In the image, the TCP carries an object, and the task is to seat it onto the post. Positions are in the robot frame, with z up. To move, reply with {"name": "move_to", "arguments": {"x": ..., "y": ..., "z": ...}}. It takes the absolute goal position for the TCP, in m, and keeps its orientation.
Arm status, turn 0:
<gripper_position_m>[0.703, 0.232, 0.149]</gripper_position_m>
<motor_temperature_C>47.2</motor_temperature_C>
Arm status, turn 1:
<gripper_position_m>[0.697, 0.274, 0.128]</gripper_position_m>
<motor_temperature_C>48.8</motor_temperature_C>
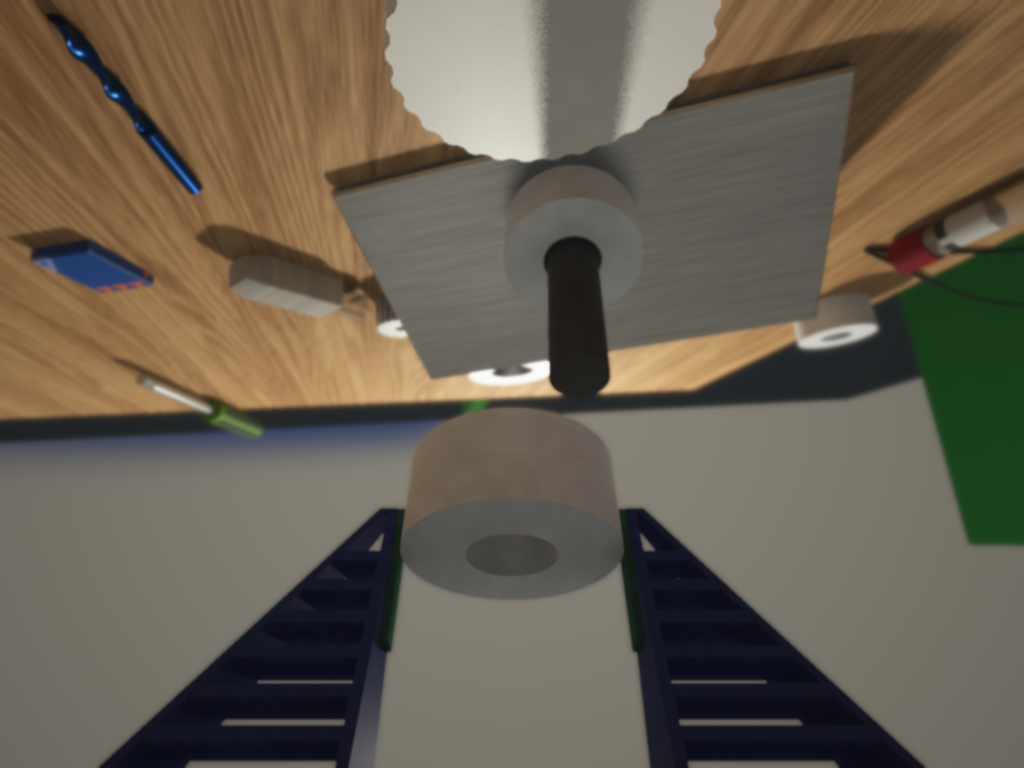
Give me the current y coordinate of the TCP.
0.274

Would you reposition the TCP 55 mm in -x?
{"name": "move_to", "arguments": {"x": 0.642, "y": 0.274, "z": 0.128}}

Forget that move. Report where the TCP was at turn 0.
[0.703, 0.232, 0.149]

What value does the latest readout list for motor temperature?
48.8 C
